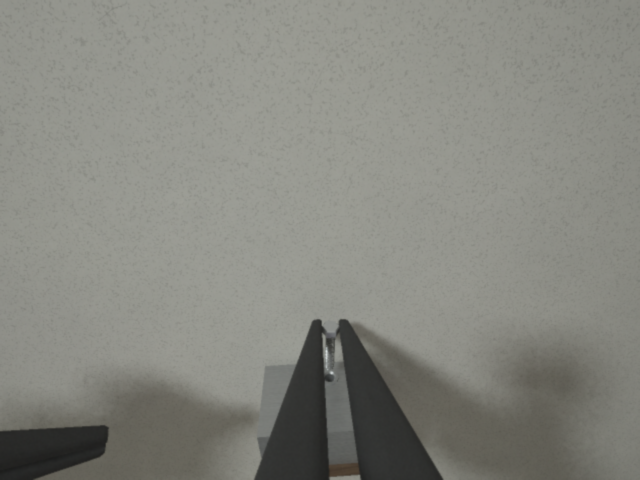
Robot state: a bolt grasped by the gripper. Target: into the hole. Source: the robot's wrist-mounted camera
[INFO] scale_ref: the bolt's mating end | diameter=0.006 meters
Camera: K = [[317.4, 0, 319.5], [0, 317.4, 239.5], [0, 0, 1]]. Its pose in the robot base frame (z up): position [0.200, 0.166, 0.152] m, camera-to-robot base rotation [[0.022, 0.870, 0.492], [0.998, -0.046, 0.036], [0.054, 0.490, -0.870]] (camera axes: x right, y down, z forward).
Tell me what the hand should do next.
It's lined up and straight, so guide it straight in.
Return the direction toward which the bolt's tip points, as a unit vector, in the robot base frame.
[1.00, -0.03, -0.02]
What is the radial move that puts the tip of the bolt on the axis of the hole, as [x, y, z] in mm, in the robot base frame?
[0.0, 0.0, -0.1]
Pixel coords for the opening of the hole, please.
(329, 376)
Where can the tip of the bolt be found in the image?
(329, 366)
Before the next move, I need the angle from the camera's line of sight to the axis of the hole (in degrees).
37.2°
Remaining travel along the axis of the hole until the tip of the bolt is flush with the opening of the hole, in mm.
10.5 mm
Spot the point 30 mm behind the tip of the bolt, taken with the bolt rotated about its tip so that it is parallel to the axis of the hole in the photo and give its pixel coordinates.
(329, 332)
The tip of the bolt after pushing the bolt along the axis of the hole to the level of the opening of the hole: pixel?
(329, 377)
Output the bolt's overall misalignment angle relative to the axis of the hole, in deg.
1.9°
